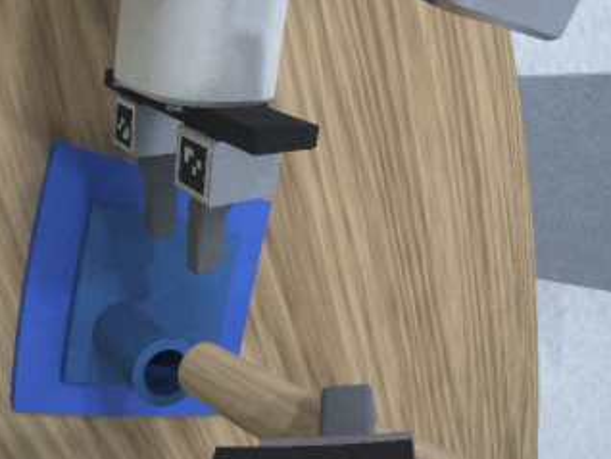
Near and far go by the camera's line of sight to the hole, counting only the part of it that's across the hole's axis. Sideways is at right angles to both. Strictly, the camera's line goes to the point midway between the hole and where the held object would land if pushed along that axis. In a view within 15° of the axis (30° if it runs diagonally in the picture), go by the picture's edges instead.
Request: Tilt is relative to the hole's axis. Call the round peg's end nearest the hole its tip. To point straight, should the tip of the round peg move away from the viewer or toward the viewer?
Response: away
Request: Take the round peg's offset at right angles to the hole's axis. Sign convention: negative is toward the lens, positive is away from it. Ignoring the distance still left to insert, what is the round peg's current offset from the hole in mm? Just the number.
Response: -8.4
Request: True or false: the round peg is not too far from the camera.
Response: True
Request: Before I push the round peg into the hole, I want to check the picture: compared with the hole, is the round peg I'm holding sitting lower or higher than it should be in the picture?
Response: higher
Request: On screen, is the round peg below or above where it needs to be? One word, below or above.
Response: above
